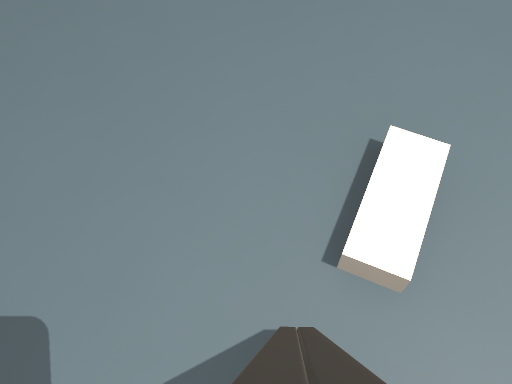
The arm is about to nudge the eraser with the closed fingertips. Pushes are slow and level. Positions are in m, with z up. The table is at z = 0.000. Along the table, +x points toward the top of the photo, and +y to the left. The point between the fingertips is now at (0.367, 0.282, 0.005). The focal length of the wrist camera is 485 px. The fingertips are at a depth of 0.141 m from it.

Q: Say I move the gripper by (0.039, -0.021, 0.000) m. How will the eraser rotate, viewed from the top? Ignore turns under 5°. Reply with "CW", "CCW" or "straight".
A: CW
